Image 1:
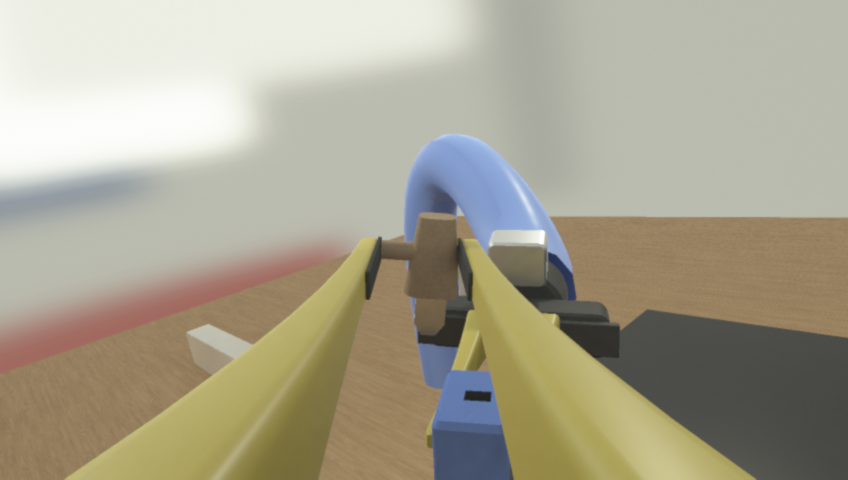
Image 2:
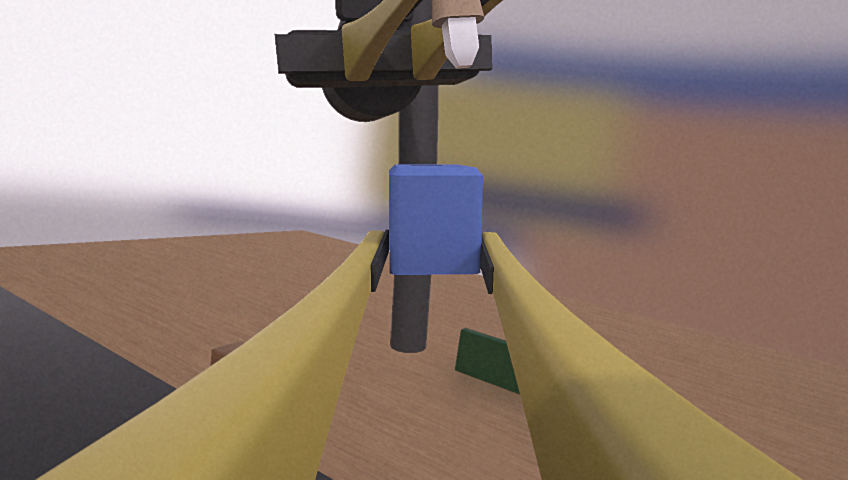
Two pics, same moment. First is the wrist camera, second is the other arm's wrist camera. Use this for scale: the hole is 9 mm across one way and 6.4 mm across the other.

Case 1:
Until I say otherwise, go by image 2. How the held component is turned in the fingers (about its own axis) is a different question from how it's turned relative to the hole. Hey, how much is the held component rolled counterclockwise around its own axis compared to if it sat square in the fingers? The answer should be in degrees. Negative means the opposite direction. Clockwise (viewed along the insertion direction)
0

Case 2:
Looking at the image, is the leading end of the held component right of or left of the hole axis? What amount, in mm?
Right, 10.7 mm

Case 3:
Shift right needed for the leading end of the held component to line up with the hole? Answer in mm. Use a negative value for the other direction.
-10.7

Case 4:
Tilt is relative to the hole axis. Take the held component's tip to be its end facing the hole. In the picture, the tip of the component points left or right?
right

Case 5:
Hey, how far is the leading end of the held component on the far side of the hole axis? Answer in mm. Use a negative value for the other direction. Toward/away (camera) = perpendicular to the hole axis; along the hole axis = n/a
17.8

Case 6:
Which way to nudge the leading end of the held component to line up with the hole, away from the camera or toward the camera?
Toward

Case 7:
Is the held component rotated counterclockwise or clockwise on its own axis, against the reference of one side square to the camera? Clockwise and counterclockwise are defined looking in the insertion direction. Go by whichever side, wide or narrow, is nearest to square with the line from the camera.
Counterclockwise

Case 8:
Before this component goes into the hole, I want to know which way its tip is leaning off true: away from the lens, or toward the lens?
Toward the lens

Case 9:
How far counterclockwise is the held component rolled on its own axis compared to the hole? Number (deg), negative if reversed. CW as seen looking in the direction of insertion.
11

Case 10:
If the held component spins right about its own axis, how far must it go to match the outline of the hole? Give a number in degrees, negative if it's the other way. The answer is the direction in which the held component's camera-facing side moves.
-11
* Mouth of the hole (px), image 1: [477, 396]
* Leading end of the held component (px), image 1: [427, 332]
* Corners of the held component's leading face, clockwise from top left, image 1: [420, 329], [434, 330], [434, 335], [420, 334]
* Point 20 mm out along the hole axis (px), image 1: [476, 340]
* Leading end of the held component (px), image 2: [464, 66]
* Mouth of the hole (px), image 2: [426, 165]
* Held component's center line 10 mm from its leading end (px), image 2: [459, 33]
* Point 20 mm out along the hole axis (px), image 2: [426, 91]
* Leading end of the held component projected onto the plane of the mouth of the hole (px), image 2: [462, 164]
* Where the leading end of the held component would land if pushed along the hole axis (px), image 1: [432, 421]

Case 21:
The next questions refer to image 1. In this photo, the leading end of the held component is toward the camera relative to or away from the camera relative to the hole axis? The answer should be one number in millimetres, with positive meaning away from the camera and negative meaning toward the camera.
-14.4

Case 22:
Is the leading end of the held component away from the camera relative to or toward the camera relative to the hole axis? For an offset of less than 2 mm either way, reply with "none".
Toward
